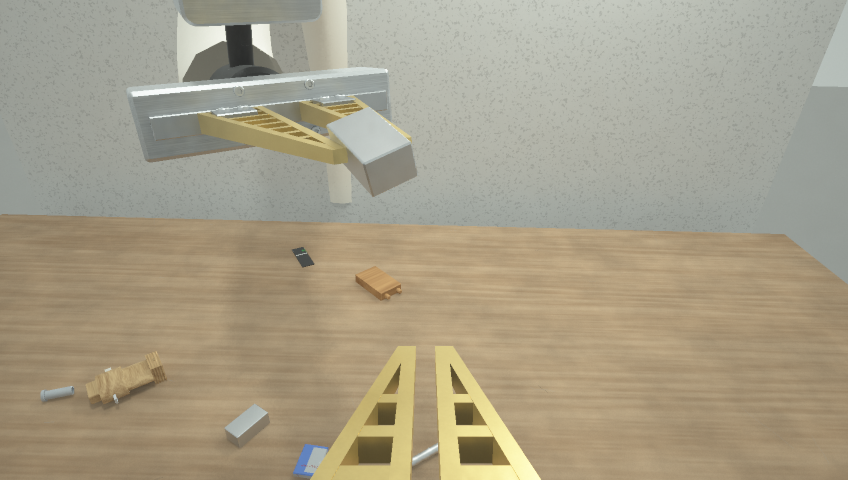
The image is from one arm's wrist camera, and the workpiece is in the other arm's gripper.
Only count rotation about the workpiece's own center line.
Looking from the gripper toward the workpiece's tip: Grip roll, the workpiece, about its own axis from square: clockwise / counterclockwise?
clockwise
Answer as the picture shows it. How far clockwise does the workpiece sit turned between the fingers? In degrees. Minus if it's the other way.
-16
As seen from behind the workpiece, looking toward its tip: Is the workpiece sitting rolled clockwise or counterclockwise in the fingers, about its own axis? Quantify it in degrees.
clockwise, 16°
